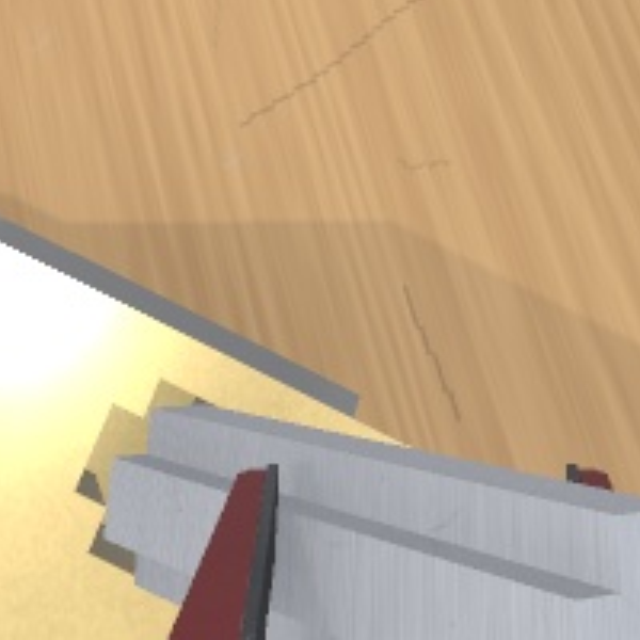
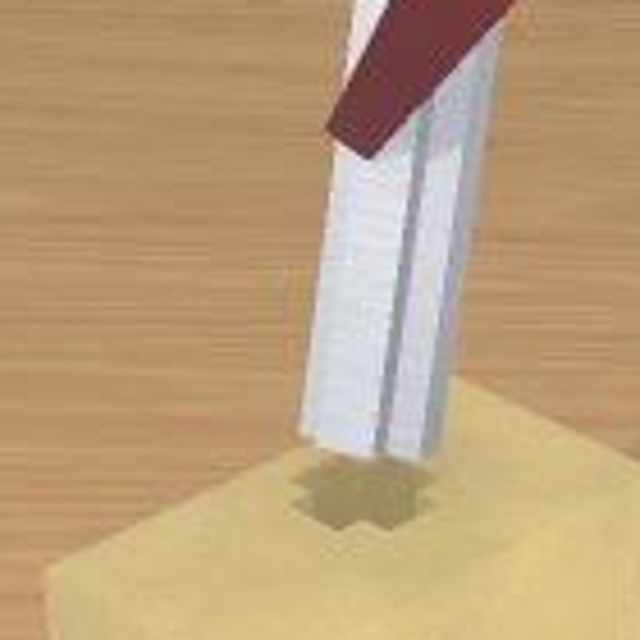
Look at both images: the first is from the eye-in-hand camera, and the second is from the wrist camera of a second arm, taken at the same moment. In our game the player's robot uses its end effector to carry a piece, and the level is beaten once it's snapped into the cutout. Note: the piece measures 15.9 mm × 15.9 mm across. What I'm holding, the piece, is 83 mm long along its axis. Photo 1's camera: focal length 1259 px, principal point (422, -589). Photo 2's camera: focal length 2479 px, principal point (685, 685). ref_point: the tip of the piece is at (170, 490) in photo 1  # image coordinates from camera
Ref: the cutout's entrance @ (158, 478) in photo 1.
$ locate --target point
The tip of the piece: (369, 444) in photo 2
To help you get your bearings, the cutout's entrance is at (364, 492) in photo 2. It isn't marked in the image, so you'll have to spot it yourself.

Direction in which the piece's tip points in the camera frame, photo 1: [-0.57, 0.44, 0.69]
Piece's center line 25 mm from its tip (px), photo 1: (274, 525)
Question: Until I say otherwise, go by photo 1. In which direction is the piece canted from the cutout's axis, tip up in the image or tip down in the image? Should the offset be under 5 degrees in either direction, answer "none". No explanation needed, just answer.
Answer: none
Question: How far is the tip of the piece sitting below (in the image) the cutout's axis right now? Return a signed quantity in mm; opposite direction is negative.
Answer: 0.4
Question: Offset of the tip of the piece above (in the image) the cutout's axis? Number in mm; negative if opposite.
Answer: -0.4
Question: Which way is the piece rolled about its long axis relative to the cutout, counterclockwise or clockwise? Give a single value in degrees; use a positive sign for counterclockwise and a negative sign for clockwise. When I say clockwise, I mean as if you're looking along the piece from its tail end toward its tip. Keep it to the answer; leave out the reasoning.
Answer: 21.7
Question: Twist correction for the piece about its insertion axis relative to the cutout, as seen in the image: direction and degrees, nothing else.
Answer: clockwise 21.7°
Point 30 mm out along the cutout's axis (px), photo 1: (183, 520)
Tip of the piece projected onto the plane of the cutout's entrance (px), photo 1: (165, 482)
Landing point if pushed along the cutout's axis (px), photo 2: (370, 489)
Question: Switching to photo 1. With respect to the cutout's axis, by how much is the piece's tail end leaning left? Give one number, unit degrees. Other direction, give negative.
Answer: -20.3
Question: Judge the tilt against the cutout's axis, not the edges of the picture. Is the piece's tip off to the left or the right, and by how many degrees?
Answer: The left, 20.3°
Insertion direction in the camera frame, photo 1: [-0.26, 0.54, 0.80]
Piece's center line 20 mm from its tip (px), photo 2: (391, 284)
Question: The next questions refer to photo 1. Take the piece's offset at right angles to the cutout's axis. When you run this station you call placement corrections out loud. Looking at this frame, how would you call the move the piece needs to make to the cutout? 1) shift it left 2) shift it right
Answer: 1
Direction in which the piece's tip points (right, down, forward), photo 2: [-0.17, 0.95, 0.26]
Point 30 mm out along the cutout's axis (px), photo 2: (359, 273)
